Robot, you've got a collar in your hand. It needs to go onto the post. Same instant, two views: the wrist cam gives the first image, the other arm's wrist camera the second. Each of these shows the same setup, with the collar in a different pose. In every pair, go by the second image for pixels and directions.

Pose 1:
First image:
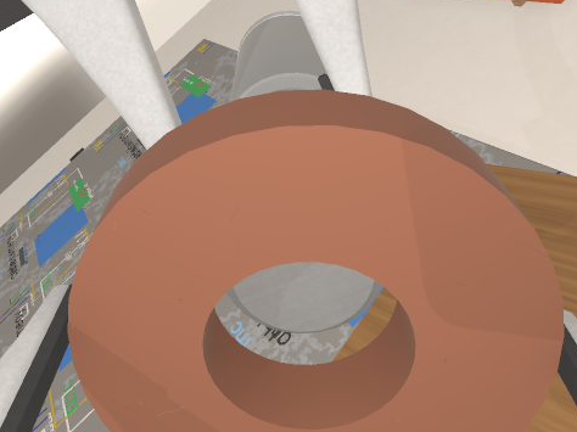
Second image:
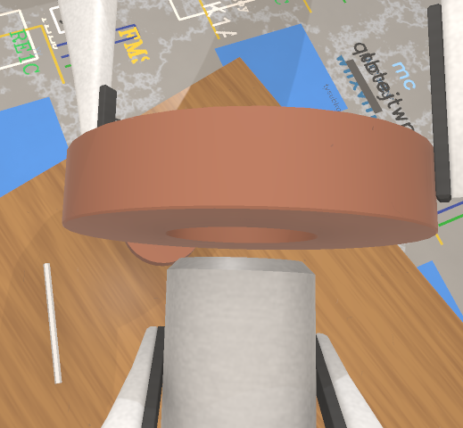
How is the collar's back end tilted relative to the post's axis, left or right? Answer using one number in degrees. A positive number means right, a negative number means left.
0
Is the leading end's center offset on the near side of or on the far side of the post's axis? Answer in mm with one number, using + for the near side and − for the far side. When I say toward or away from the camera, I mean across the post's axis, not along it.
0.0
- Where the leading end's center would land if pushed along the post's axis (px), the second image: [239, 260]
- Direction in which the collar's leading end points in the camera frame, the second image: [-0.04, 0.99, -0.15]

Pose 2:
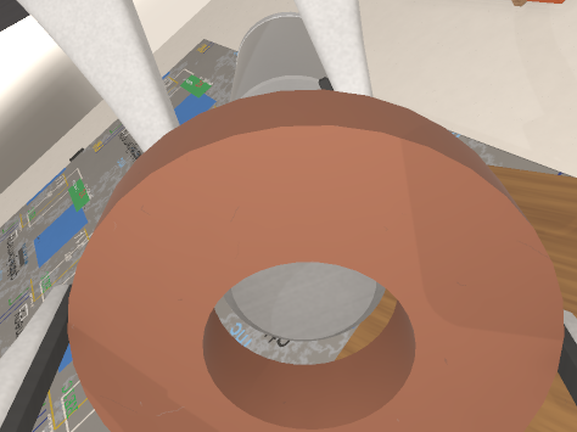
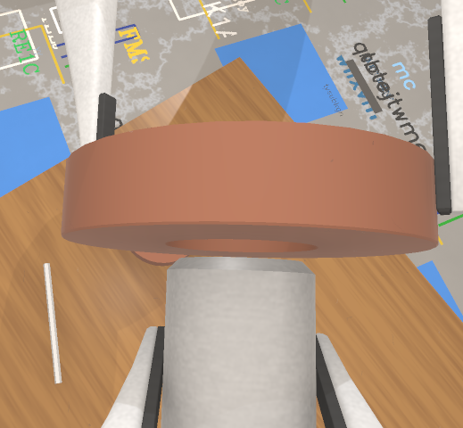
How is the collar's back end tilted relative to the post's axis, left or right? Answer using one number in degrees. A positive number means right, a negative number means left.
0
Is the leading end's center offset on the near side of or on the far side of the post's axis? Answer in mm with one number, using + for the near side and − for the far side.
0.0
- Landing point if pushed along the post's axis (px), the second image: [239, 260]
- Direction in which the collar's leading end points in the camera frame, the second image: [-0.04, 0.99, -0.15]
